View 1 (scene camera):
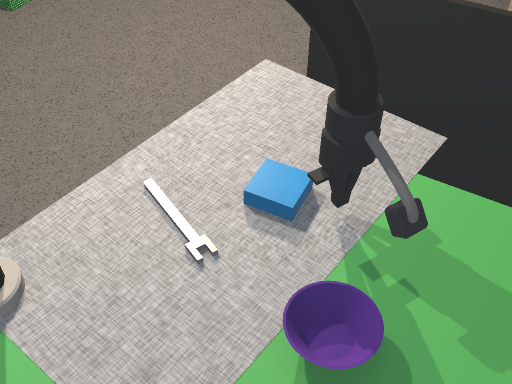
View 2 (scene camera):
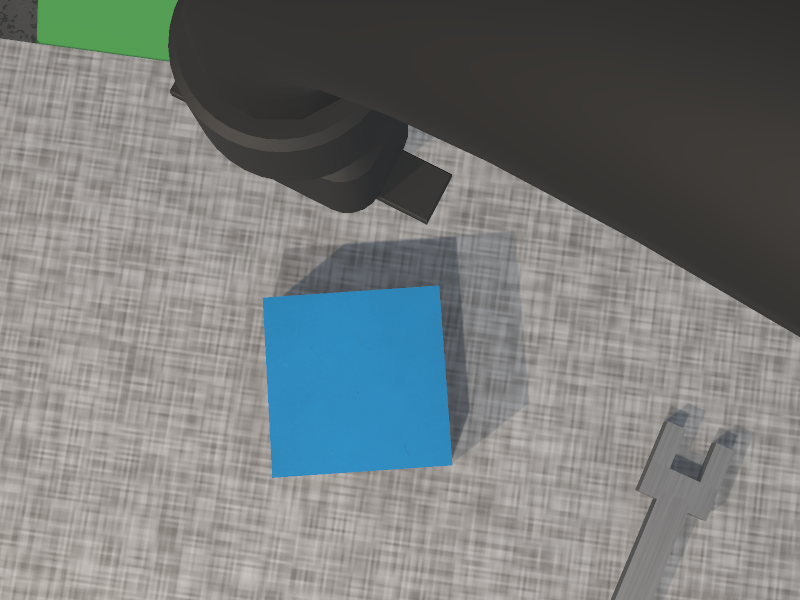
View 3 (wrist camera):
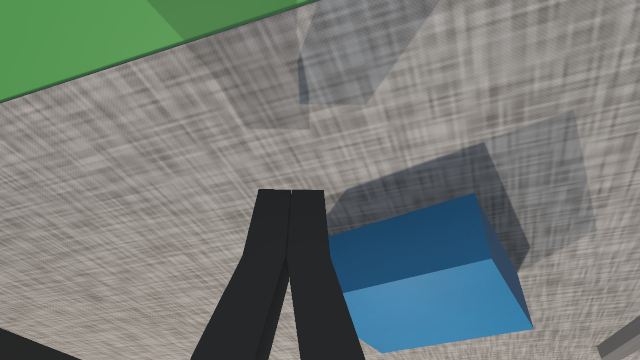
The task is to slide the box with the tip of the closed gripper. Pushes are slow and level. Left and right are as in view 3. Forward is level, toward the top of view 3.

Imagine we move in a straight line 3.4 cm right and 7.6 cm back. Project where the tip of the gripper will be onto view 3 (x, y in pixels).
(374, 301)

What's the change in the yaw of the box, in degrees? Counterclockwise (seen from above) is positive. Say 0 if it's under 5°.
23
